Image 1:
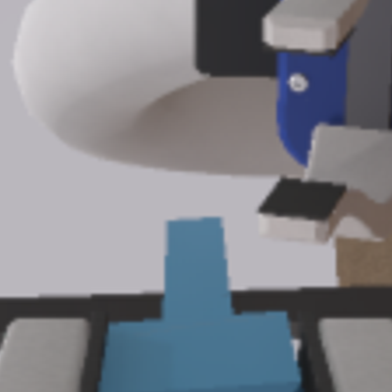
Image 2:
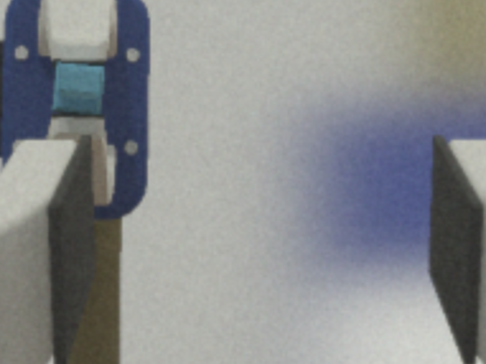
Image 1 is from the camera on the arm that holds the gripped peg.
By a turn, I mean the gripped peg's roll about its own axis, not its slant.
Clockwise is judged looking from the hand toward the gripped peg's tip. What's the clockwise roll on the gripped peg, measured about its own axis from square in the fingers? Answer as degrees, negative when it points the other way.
-4

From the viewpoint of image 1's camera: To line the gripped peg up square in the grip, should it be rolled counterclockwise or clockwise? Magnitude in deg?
clockwise, 4°

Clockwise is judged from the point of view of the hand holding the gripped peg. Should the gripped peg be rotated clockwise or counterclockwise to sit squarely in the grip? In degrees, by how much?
clockwise, 4°
